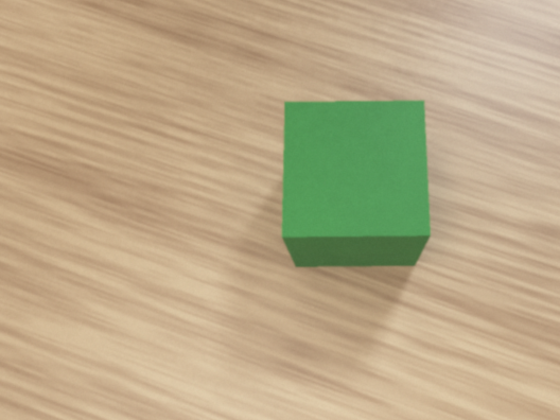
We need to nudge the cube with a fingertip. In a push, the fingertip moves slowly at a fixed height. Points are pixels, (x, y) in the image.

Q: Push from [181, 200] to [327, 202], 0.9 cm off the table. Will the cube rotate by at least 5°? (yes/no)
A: no
